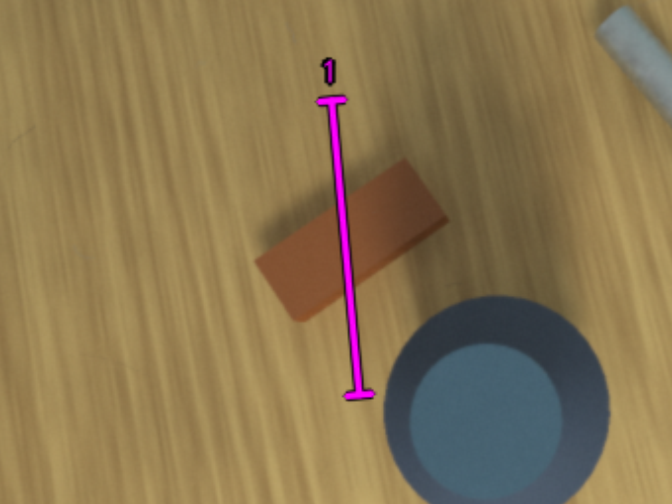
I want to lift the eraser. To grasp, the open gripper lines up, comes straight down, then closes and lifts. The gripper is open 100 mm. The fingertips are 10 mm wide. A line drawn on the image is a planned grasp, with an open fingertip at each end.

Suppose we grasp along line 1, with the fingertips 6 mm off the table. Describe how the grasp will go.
It's held firmly, and lifts cleanly.
